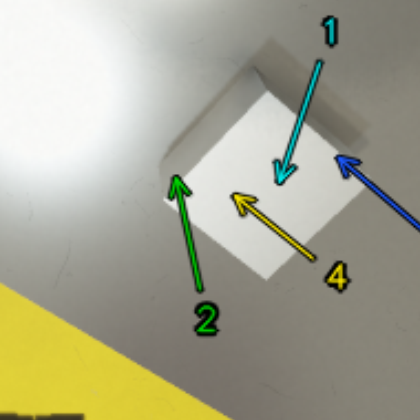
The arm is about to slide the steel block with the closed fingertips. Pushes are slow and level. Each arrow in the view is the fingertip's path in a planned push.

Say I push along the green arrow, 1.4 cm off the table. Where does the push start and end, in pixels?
From (200, 289) to (176, 178)

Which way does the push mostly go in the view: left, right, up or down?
up

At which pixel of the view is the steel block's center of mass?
(259, 173)

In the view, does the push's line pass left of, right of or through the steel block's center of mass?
Left of it

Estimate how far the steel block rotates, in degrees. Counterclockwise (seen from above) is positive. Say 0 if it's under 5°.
-27
